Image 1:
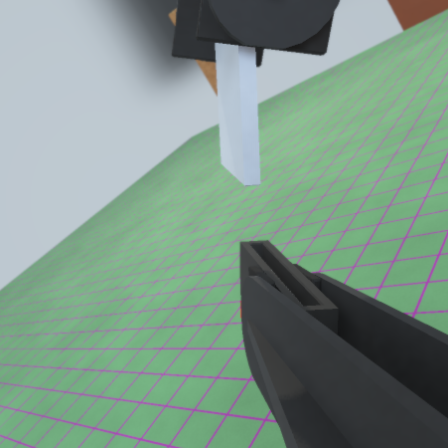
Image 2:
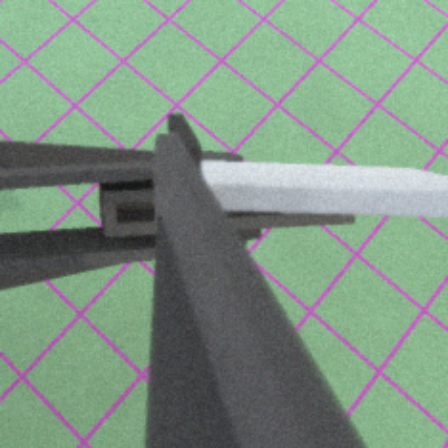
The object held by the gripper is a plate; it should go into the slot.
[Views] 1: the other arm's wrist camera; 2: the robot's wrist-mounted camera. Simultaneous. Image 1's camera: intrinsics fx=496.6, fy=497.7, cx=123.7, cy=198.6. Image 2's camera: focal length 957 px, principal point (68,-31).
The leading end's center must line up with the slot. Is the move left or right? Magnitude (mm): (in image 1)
9 mm right
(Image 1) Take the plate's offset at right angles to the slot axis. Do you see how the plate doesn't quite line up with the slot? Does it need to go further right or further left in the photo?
It needs to go further right.
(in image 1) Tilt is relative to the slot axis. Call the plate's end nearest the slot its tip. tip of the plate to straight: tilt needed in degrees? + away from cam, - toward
+2°
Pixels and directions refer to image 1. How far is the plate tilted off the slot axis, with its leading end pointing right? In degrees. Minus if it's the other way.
2
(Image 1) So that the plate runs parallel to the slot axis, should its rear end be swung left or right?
Right
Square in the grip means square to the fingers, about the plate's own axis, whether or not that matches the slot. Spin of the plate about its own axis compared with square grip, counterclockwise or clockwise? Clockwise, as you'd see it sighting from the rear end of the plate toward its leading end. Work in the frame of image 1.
Clockwise
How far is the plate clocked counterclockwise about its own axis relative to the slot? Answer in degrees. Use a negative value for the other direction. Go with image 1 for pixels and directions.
-5
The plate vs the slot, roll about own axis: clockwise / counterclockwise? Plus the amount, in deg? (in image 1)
5 degrees clockwise
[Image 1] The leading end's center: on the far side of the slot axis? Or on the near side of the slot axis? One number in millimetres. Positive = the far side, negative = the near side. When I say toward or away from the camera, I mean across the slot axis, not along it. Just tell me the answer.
3
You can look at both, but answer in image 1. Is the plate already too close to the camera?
No
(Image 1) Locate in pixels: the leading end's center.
(237,173)
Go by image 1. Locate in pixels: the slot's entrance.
(279,268)
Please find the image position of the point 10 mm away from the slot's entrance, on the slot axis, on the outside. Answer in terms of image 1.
(280,226)
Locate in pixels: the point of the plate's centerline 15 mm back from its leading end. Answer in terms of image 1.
(234,107)
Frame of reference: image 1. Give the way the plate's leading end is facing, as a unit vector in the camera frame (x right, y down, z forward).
[0.08, 0.98, 0.17]
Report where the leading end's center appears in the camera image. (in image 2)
(283,173)
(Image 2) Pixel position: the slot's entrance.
(229,207)
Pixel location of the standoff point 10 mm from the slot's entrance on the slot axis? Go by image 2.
(239,217)
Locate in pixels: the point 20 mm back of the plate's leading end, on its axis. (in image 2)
(324,187)
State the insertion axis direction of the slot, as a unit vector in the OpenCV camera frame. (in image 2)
[-0.01, 0.09, 1.00]
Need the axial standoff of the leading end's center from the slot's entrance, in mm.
22
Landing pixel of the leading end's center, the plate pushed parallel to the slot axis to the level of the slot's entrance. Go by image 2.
(254,158)
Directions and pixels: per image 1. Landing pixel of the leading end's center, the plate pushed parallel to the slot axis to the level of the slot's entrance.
(238,263)
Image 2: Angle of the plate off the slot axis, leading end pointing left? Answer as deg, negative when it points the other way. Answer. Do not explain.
2
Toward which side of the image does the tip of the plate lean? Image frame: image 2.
Left
